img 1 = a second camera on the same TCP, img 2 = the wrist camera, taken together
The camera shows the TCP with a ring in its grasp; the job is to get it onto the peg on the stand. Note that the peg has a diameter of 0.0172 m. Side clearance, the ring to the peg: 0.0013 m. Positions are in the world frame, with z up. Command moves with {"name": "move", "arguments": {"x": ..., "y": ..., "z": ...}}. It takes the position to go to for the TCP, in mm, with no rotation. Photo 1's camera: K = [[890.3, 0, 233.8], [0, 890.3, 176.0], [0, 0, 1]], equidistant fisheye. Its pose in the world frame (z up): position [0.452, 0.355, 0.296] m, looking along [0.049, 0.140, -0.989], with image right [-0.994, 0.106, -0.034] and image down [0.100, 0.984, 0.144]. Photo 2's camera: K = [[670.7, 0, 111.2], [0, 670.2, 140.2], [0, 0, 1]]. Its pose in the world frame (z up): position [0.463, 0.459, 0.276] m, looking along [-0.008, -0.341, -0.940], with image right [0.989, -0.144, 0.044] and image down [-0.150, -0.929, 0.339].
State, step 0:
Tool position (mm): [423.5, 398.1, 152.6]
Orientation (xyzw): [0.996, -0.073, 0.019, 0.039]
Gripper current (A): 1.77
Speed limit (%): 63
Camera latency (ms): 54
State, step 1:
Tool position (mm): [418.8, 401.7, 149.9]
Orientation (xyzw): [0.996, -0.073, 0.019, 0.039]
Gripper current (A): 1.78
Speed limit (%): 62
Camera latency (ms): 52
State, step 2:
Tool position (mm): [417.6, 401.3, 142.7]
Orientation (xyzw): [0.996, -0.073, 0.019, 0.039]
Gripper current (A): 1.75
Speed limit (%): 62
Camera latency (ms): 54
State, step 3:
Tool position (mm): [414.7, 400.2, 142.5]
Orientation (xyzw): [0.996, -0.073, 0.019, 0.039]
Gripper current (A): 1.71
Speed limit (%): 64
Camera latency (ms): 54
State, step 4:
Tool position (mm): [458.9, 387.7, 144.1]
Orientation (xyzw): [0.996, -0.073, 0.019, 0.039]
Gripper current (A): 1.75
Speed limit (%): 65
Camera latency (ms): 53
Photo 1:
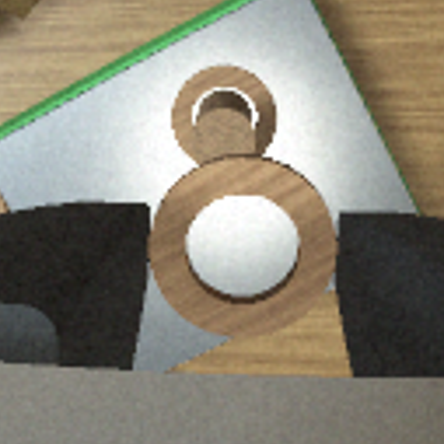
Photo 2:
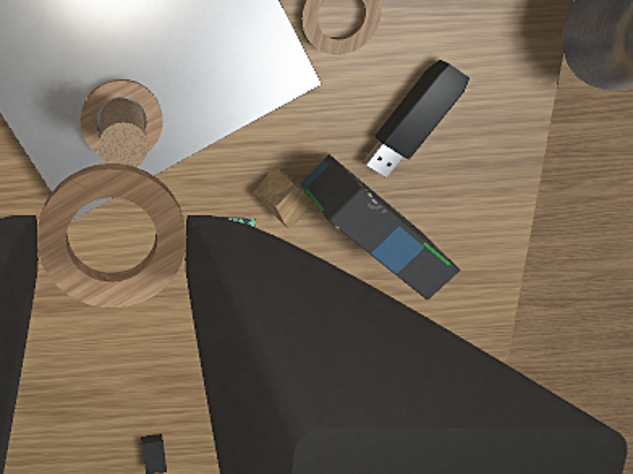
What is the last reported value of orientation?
[0.996, -0.073, 0.019, 0.039]
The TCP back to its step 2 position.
{"name": "move", "arguments": {"x": 417.6, "y": 401.3, "z": 142.7}}
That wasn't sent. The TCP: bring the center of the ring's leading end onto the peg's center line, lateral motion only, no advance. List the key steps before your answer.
Now at [458.9, 387.7, 144.1]
Move by [3.4, -4.0, 0.4]
x: 458.9 + 3.4 = 462.3
y: 387.7 - 4.0 = 383.7
z: 144.1 + 0.4 = 144.5
Answer: {"name": "move", "arguments": {"x": 462.3, "y": 383.7, "z": 144.5}}
